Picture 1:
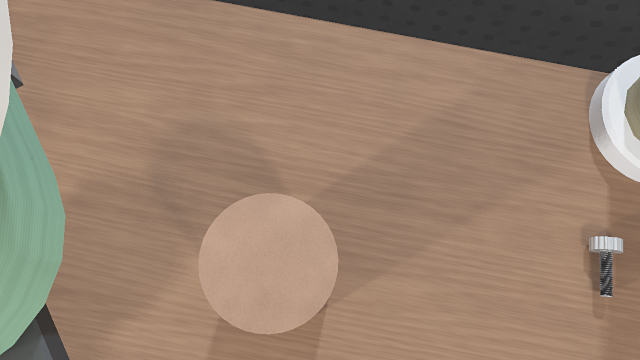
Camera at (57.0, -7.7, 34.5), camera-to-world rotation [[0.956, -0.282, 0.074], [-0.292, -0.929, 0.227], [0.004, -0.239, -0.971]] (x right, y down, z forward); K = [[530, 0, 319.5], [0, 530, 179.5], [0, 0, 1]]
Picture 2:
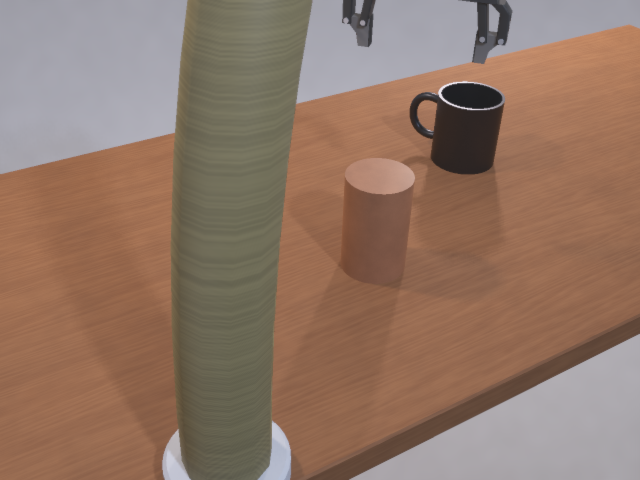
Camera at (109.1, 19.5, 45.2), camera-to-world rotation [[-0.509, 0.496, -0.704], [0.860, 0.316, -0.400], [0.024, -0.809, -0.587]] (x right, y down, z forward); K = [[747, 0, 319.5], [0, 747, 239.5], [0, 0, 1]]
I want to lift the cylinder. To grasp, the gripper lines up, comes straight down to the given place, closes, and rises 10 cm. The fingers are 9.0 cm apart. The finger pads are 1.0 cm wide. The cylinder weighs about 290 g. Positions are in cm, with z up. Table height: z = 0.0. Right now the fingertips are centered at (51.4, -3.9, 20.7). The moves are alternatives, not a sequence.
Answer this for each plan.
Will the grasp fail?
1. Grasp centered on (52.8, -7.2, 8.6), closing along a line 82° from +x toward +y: Yes
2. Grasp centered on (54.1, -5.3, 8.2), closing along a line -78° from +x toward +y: No
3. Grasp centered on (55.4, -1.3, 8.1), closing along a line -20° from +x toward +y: Yes
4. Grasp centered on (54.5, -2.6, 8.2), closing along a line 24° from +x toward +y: Yes
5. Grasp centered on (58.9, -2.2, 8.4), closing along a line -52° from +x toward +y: Yes
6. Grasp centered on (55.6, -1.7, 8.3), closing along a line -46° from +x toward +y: Yes
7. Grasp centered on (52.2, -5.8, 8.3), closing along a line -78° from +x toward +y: Yes
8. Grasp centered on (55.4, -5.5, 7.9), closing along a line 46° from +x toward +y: No
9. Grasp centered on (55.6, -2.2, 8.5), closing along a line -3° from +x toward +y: Yes
